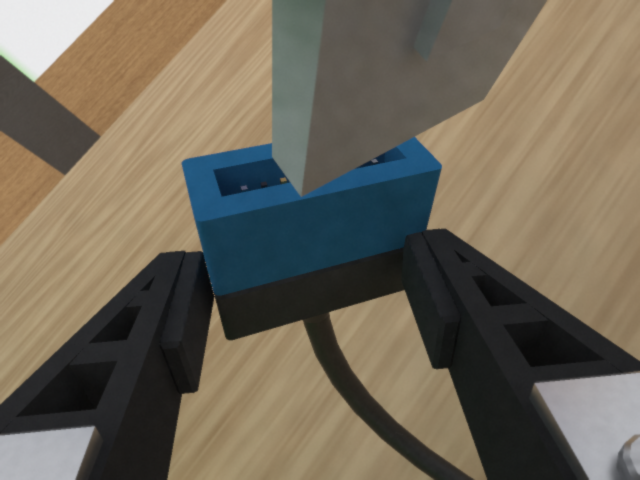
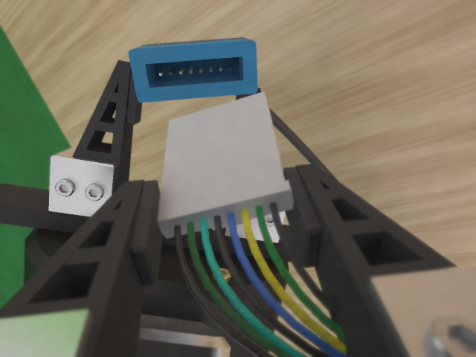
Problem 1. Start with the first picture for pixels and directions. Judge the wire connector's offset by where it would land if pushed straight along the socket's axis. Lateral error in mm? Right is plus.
8 mm

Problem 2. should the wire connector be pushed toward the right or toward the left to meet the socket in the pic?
toward the left

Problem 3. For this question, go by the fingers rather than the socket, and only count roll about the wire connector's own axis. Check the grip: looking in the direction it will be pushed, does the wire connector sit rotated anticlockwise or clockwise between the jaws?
It sits rotated anticlockwise between the jaws.

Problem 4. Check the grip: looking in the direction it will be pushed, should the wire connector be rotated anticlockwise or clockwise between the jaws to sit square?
It should be rotated clockwise between the jaws.

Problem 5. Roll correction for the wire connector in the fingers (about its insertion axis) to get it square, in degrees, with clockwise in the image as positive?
16°

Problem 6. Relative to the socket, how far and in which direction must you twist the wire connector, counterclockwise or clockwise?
Twist it 15° clockwise.

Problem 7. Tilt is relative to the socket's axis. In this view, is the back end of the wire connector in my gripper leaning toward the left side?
No

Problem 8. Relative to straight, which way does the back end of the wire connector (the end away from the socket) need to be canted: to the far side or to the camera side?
Far side

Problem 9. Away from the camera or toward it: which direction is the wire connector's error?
Toward the camera.

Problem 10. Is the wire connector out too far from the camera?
No
